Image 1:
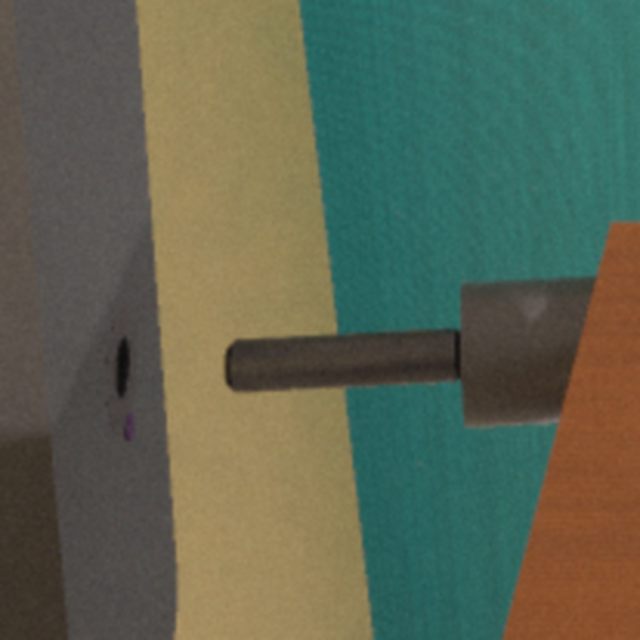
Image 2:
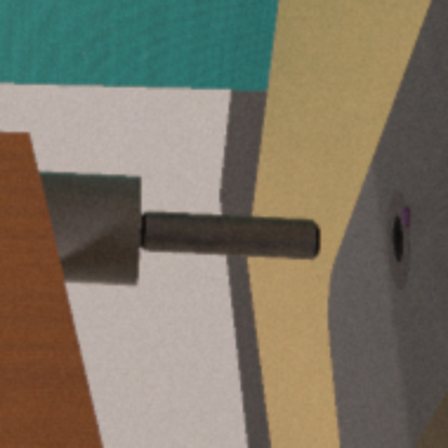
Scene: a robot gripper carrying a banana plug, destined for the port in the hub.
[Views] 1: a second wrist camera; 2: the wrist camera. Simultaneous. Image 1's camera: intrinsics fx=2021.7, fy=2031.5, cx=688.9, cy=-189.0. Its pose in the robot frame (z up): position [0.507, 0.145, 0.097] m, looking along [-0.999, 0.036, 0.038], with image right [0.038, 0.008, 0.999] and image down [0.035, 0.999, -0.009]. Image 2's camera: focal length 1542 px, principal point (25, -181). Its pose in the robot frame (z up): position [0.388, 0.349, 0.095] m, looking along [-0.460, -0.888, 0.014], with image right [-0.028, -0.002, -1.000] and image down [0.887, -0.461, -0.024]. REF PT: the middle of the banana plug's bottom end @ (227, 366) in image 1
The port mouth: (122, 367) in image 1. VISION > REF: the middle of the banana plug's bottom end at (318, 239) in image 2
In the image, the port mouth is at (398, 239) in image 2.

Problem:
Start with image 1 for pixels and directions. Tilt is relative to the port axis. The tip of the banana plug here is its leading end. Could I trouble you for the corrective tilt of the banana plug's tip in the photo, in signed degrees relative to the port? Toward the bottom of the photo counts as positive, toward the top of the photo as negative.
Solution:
-2°

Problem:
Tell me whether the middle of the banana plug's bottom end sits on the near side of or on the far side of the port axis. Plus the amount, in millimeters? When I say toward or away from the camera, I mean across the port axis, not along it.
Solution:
0 mm
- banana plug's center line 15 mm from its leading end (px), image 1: (424, 356)
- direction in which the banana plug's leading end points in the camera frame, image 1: [-1.00, 0.04, -0.06]
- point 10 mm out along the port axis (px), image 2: (298, 236)
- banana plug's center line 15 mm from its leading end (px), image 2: (168, 232)
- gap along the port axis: 8 mm
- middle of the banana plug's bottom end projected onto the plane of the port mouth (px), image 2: (398, 242)
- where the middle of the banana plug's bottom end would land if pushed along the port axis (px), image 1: (121, 368)

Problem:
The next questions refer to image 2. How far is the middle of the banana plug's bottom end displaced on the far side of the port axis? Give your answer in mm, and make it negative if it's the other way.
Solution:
0

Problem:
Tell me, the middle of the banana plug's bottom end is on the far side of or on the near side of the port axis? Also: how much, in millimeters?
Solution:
0 mm
